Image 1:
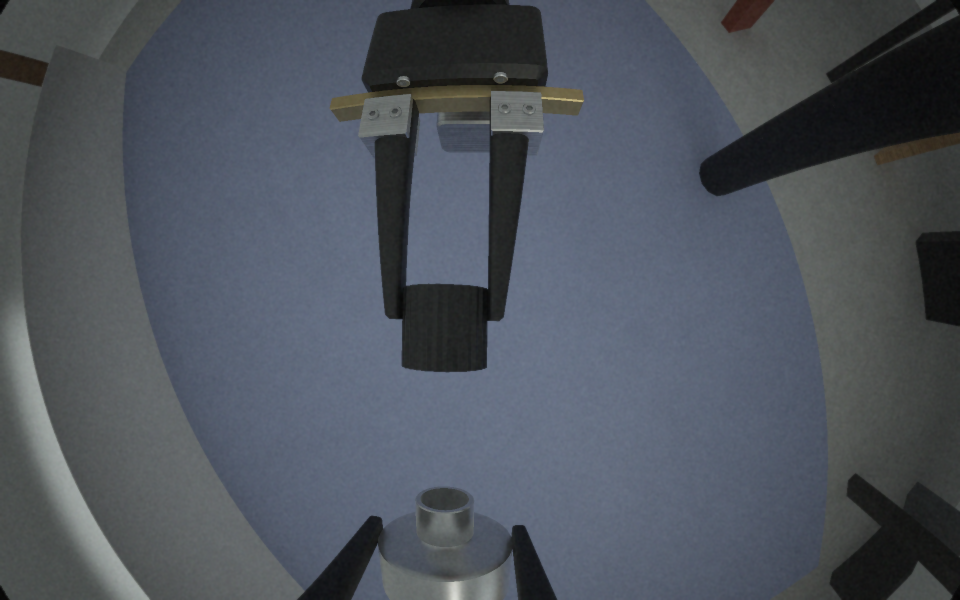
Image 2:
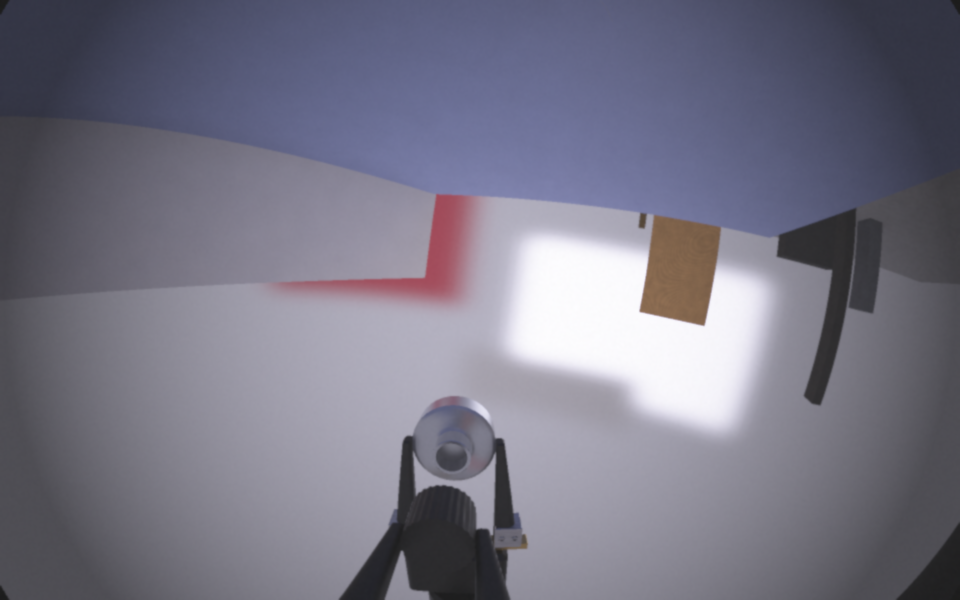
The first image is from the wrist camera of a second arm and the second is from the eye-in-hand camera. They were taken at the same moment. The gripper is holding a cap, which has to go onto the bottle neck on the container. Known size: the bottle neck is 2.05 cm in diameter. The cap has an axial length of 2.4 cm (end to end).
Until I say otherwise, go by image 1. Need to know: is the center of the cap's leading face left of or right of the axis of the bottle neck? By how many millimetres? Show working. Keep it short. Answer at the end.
Leading end at [444, 366], bottle neck at [444, 498]
Gap along the axis ≈ 47.8 mm
Pushed straight on, it lands at [443, 502]
Its miss has a component of 0.9 px left
Scale that way ≈ 2.93 px/mm
Offset = 0.9 / 2.93 = 0.3 mm
Answer: 0.3 mm left

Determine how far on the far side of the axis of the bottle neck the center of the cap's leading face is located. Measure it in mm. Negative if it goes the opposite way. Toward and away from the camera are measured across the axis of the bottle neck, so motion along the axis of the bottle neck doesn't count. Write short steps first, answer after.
Image 1: leading end at [444, 366], bottle neck at [444, 498]
Image 2: leading end at [443, 511], bottle neck at [451, 457]
Let g be the gap along the axis, d the offset away from image 1's camera, and s the offset to the right in image 1
s ≈ -0.3 mm
In image 1 it looks 40.4 mm out along the axis: 0.88 g + 0.48 d = 40.4
In image 2 it looks 23.3 mm out along the axis: 0.43 g - 0.87 d - 0.25 s = 23.3
Solving: g = 47.6 mm, d = -3.2 mm
Answer: -3.2
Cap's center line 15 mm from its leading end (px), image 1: [444, 318]
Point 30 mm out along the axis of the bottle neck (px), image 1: [444, 418]
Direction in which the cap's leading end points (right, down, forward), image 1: [-0.02, 1.00, -0.07]
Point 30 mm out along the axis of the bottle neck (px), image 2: [446, 484]
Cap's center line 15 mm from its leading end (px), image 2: [440, 532]
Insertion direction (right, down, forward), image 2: [-0.01, 0.02, 1.00]
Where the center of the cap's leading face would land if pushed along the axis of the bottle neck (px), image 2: [451, 463]
